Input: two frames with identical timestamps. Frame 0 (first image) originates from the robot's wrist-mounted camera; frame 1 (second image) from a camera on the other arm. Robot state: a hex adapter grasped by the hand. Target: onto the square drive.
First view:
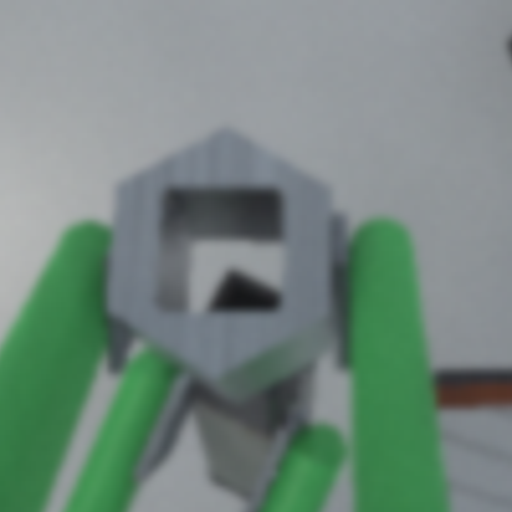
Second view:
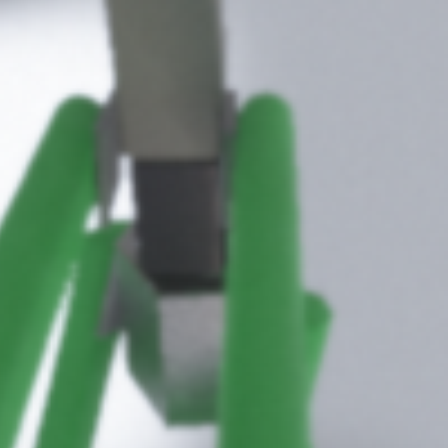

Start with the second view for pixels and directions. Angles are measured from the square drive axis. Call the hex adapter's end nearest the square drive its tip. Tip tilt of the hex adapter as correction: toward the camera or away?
As correction, the tip should be tilted 7° toward the camera.
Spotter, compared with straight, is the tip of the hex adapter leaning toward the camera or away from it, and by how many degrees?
Away from the camera, 7°
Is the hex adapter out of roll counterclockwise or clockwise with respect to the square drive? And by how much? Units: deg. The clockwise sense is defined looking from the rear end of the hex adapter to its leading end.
25 degrees counterclockwise
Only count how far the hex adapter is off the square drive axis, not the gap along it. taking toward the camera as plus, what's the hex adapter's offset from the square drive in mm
-2.6 mm
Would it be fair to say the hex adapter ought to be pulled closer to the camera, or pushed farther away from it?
pulled
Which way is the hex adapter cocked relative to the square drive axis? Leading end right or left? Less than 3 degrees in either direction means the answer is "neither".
neither
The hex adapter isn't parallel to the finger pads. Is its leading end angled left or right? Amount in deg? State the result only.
0 degrees
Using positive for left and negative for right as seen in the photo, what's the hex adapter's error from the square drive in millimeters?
-2.8 mm
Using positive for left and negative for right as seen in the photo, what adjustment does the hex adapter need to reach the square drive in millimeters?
+2.8 mm
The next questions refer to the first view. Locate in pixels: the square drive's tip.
(250, 328)
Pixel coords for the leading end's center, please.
(242, 294)
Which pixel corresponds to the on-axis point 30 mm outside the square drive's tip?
(244, 256)
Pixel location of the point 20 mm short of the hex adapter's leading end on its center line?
(229, 266)
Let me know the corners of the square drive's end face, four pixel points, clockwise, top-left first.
(232, 272), (307, 309), (268, 385), (192, 346)
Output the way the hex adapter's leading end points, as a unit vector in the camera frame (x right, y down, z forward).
[0.00, 0.34, 0.94]
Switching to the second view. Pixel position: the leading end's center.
(201, 237)
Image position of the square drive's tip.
(183, 244)
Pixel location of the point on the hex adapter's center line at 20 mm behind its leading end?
(203, 324)
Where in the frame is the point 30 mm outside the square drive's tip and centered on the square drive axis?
(190, 354)
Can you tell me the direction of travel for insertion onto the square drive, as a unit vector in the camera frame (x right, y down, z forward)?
[0.00, -0.77, -0.63]
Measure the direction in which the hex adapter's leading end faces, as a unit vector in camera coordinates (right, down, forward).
[0.01, -0.85, -0.53]
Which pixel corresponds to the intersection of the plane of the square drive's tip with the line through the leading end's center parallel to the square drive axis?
(200, 229)
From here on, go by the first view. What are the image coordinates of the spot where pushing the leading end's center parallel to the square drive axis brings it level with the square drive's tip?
(242, 298)
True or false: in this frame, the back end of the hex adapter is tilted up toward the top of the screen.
False
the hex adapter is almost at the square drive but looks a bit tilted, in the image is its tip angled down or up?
its tip is angled up.
